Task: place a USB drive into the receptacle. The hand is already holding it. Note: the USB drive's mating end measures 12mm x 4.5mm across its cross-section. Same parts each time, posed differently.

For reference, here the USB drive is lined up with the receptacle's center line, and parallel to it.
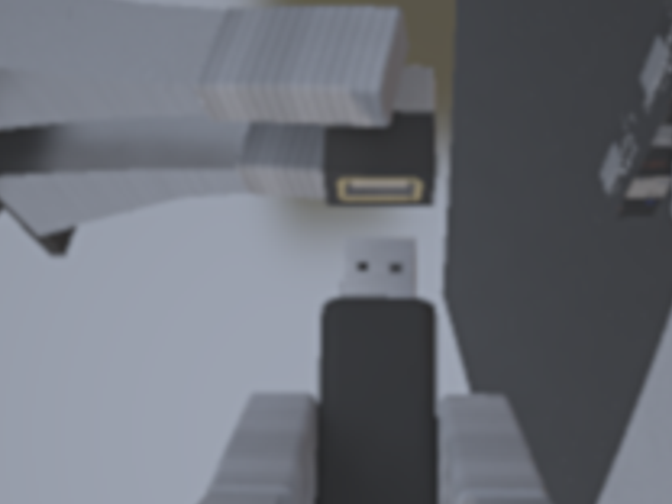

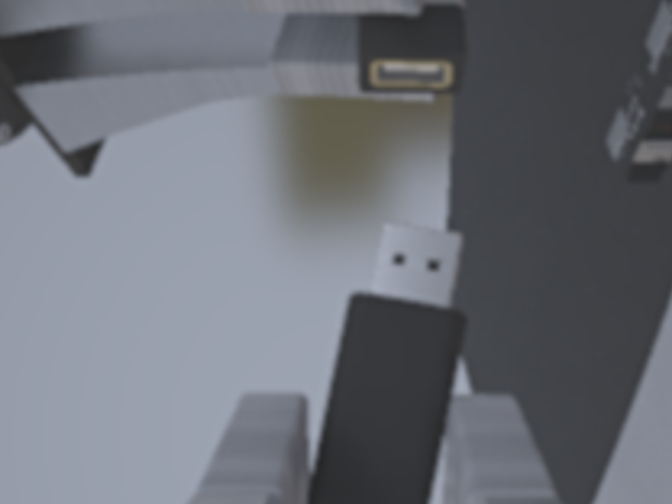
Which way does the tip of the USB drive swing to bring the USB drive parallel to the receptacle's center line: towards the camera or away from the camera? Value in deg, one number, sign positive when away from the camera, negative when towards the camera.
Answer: 14.1

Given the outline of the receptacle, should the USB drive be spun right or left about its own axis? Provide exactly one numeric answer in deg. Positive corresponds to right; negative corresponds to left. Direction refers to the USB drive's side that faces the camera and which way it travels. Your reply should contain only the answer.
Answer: 6.0

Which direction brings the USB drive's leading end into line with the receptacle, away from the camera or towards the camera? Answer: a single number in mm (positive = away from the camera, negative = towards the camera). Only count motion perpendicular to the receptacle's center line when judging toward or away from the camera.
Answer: 3

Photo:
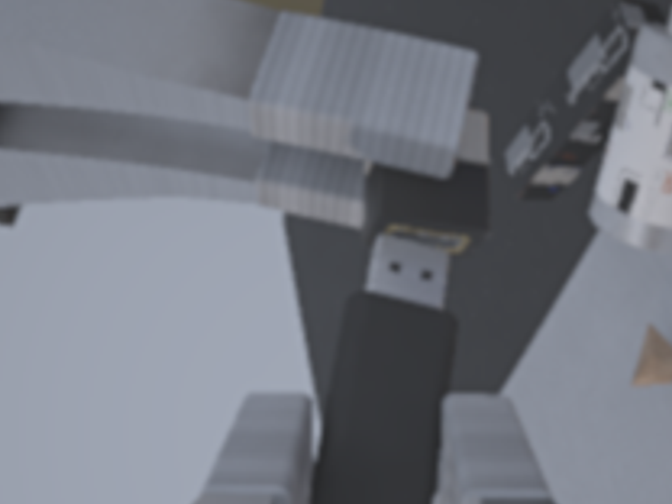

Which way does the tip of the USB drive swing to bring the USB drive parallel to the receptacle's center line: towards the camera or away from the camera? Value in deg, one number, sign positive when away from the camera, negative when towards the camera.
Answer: -6.6

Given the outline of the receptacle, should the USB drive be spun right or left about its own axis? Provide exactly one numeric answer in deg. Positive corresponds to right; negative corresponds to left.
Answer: 0.9

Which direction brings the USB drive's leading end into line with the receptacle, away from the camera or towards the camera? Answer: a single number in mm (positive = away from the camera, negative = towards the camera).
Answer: -1

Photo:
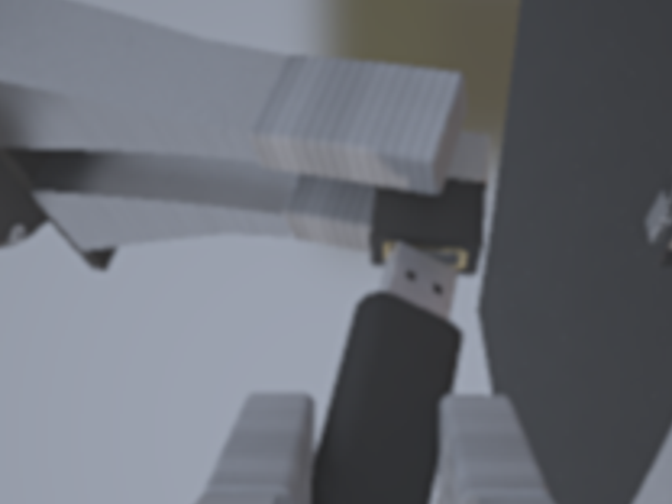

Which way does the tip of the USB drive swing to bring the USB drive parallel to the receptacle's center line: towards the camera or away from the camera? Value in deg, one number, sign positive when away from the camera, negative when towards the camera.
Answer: -7.9

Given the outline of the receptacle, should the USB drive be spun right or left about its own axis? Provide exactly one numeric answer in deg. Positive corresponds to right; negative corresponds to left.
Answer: -25.5

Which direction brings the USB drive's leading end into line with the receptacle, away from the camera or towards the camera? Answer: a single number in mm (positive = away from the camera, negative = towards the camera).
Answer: 0

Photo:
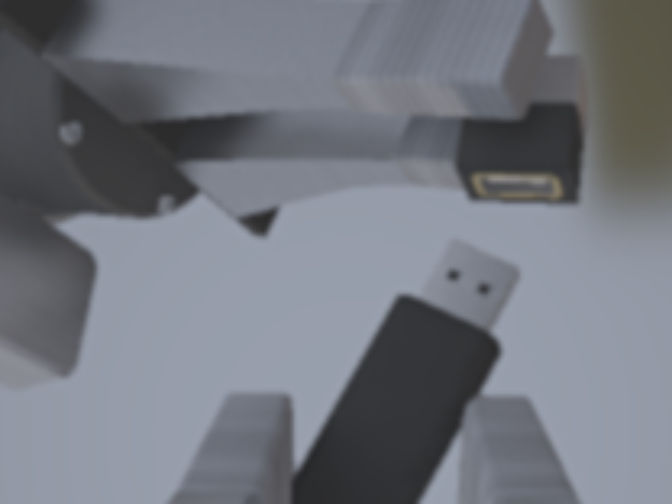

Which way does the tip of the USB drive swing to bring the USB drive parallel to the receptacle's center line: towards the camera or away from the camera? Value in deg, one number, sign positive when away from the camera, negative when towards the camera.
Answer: 4.9

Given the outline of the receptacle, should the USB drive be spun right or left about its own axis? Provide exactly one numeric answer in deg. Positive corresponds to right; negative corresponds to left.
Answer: -8.0

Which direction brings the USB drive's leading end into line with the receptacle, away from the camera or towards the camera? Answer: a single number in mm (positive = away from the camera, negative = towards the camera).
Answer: -1

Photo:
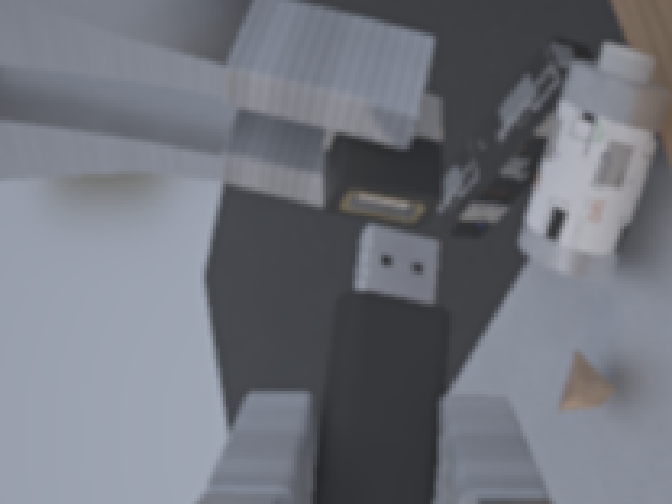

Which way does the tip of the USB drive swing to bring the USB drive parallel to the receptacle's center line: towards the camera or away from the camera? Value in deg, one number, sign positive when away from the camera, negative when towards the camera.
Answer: 5.1

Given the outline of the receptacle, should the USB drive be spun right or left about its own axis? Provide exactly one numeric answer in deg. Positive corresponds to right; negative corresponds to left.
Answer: -0.8

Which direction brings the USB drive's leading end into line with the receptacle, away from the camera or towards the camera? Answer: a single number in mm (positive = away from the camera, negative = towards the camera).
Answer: 8

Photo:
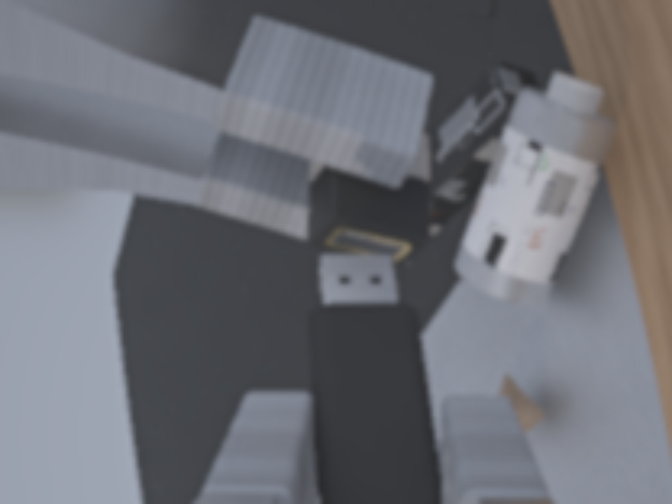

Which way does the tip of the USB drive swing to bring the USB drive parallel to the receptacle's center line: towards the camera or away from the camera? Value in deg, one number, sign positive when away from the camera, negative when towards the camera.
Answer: -10.2

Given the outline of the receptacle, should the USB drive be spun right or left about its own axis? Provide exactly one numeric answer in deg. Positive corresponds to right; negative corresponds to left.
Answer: 18.8

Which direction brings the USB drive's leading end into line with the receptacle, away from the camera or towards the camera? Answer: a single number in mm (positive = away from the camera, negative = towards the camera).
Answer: 0

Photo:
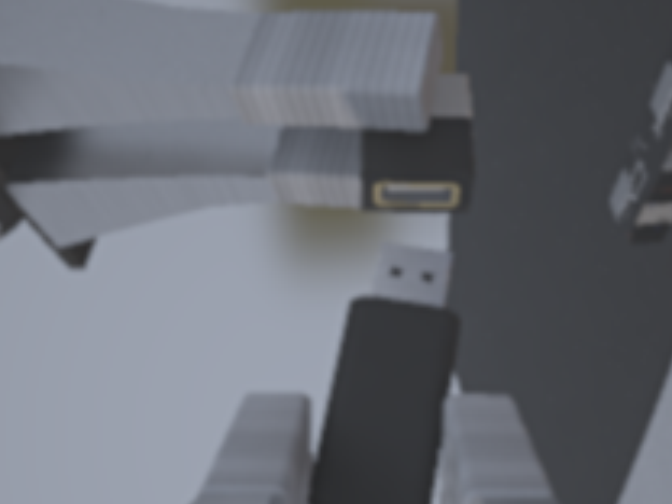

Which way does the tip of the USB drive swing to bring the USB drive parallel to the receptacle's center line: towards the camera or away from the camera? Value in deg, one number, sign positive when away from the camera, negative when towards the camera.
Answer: -2.4

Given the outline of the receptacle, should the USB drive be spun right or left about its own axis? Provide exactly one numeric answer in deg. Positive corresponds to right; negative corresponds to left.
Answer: 0.0

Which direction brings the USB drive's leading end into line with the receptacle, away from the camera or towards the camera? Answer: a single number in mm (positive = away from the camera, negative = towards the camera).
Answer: -4
